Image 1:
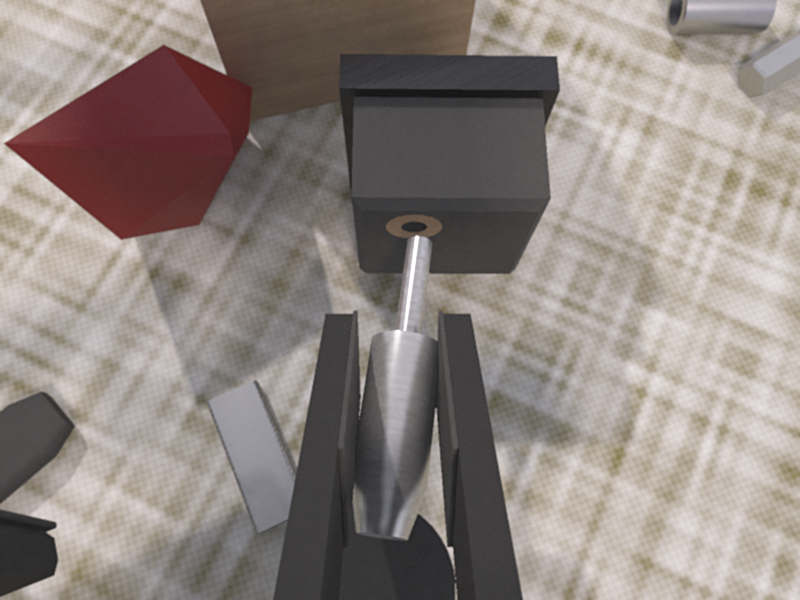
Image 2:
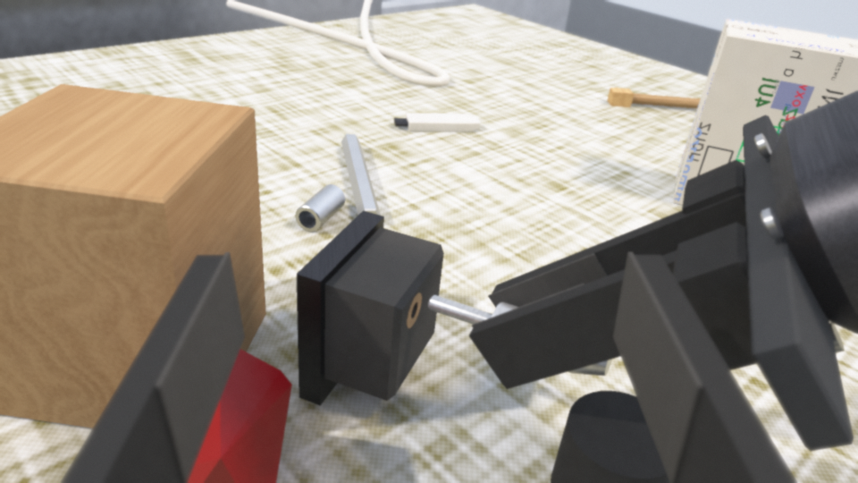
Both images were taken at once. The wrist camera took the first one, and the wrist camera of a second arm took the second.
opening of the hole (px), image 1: [414, 226]
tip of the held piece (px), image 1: [420, 239]
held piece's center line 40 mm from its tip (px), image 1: [387, 493]
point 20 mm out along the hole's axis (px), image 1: [415, 342]
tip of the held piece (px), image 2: [430, 301]
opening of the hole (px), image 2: [414, 310]
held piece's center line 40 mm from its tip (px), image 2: [585, 352]
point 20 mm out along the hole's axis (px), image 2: [488, 334]
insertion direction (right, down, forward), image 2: [-0.93, -0.26, 0.27]
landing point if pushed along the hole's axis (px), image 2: [416, 297]
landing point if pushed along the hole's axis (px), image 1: [420, 217]

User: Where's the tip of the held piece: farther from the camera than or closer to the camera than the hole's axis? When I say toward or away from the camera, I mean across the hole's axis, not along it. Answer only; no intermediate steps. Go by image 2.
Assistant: closer

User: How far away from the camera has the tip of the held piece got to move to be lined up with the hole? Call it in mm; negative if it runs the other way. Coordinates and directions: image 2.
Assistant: 2

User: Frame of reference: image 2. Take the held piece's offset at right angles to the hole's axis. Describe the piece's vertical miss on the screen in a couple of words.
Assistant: Too far up

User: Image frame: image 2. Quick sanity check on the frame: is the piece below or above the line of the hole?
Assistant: Above

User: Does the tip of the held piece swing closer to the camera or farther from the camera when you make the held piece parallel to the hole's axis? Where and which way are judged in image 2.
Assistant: closer

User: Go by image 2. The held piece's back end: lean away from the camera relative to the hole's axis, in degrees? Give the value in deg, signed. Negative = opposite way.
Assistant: -9
